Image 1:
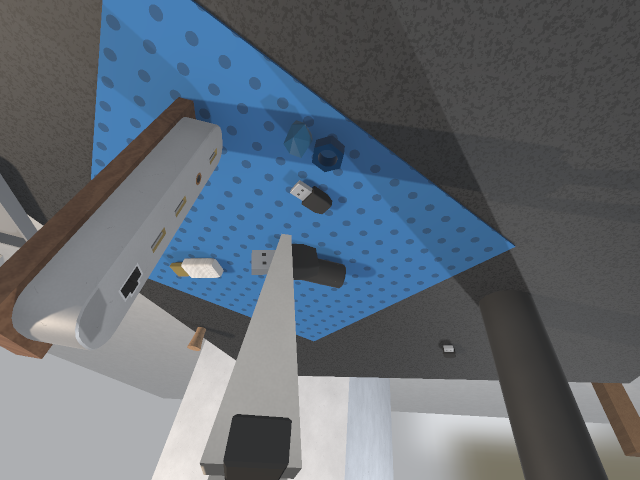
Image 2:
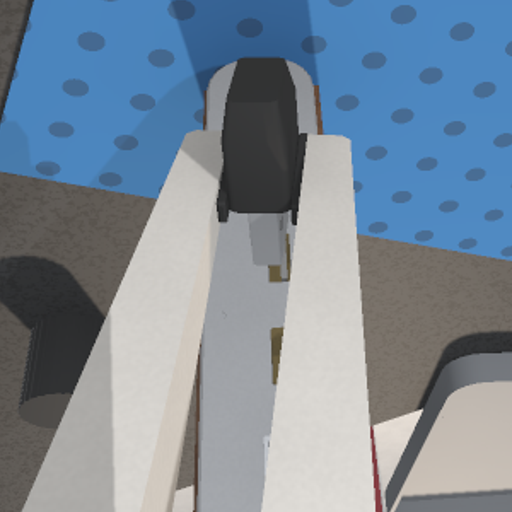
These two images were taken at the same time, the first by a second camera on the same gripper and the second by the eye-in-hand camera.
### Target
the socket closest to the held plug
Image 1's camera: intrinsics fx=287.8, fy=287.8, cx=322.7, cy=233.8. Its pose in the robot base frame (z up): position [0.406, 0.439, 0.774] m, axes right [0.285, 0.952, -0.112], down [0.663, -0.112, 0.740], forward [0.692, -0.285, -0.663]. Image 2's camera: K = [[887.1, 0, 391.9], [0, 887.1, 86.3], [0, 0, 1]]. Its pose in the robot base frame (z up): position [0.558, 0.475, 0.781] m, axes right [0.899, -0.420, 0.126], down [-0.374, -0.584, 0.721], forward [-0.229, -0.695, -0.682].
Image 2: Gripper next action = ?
Tilt the held plug's rear end 15 degrees closer to the camera, pivoting on its tip. Turn it 8 degrees counterclockwise, as seen from its rear end. Shift the held plug 0.9 mm right and 1.9 mm farther from the camera. Then push it straight in.
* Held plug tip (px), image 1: x=251, y=262
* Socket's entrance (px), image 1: x=158, y=239
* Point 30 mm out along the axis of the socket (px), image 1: x=224, y=253
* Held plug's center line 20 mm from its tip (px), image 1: x=294, y=261
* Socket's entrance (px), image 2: x=283, y=355
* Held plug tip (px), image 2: x=271, y=240
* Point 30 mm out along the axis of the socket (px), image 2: x=279, y=274
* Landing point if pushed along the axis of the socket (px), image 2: x=279, y=364
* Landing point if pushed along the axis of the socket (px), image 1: x=156, y=241
